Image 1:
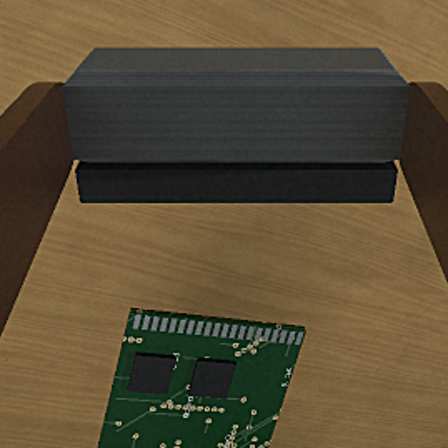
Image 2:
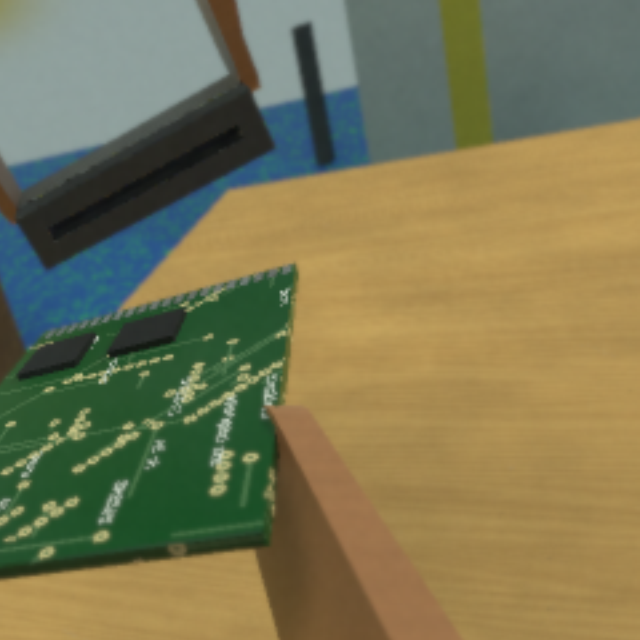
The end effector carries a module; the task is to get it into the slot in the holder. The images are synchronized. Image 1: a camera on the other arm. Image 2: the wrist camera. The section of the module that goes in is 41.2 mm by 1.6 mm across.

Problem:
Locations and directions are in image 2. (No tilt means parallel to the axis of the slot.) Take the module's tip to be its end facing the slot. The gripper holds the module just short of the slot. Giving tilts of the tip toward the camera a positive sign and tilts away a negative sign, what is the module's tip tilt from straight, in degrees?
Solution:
-7°

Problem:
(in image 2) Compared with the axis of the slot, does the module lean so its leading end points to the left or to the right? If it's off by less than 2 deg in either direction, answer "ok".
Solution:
Right

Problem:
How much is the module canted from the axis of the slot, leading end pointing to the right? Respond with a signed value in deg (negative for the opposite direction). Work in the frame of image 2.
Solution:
+16

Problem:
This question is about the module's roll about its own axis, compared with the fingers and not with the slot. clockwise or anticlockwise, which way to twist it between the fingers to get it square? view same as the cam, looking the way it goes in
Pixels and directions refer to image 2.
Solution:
clockwise

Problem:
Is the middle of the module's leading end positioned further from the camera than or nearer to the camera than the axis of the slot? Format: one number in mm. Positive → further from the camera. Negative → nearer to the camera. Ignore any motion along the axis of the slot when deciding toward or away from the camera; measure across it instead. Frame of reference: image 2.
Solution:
+7.0

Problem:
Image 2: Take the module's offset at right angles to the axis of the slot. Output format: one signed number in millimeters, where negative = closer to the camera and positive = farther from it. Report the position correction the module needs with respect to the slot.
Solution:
-7.0

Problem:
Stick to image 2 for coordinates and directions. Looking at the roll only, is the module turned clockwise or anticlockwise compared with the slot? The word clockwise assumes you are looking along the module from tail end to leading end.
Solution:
Clockwise

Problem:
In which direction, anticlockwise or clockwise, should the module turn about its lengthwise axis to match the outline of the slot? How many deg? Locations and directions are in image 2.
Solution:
Anticlockwise, 7 deg
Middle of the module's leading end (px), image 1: (220, 319)
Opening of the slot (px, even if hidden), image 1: (236, 180)
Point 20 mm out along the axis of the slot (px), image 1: (237, 264)
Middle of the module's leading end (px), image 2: (162, 303)
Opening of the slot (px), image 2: (142, 184)
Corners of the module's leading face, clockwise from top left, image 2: (45, 330), (294, 262), (297, 272), (49, 339)
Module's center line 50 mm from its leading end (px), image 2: (61, 492)
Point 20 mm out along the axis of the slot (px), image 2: (152, 213)
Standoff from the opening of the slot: 43.0 mm
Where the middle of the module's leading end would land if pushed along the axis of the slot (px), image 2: (140, 220)
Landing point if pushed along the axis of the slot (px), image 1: (217, 159)
